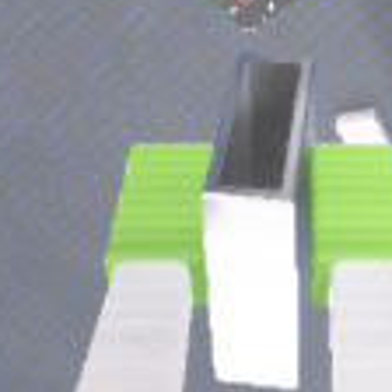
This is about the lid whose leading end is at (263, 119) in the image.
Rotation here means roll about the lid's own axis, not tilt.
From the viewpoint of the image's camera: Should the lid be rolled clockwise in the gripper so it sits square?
No

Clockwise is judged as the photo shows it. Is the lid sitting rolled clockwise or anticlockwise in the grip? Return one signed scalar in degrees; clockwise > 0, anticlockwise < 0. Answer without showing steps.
+7

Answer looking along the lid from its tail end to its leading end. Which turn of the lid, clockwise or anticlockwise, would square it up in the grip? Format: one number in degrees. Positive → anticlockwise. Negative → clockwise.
-7

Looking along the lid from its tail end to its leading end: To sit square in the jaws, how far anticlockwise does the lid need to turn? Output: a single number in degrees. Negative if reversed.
-7
